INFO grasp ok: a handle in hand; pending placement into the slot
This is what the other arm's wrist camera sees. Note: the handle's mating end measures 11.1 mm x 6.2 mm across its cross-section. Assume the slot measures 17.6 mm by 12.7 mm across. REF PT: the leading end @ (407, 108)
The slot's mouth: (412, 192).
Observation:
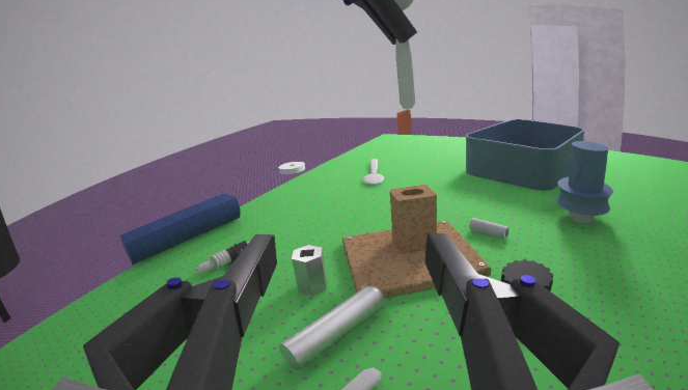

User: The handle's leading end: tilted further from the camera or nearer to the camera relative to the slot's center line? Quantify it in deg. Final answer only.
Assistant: 0°
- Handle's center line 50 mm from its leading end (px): (402, 38)
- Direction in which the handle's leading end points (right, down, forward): [0.11, 0.91, 0.39]
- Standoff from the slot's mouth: 63.2 mm
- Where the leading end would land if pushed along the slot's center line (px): (412, 191)
